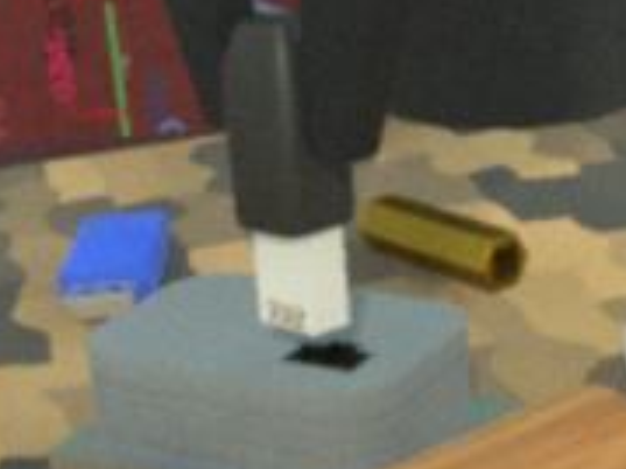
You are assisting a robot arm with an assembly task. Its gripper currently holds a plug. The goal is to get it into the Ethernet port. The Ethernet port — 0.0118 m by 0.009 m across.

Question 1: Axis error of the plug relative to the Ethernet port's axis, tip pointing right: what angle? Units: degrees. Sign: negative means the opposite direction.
0
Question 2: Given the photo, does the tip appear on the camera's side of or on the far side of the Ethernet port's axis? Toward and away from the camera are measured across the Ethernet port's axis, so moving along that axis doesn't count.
Camera's side
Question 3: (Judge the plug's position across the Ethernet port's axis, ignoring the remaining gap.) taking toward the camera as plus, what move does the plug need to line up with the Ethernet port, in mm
-4 mm
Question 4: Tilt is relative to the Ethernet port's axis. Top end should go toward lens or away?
toward
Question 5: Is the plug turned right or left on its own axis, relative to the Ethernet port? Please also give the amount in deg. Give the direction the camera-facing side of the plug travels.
15° left
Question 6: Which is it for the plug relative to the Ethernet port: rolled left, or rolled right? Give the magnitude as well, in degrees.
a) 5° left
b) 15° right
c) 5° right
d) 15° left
d
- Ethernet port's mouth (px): (327, 357)
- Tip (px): (304, 323)
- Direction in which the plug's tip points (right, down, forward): [0.09, 0.91, 0.40]
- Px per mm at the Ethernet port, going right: 6.8
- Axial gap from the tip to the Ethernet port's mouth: 7 mm
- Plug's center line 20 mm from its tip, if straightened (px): (292, 189)
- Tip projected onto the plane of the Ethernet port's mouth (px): (309, 370)
